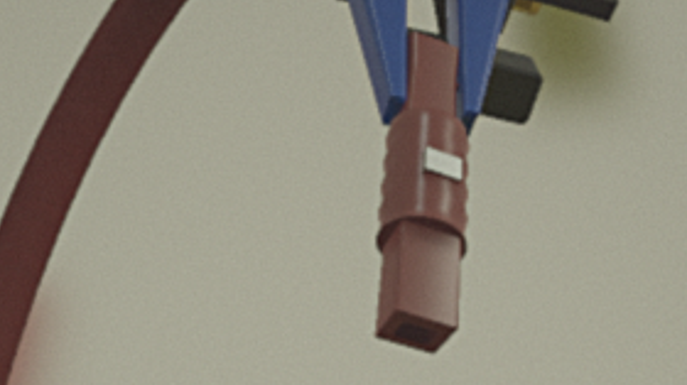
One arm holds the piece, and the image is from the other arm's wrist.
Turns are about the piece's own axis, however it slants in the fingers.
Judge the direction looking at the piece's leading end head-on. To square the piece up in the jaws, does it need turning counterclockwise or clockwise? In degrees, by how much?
counterclockwise, 9°
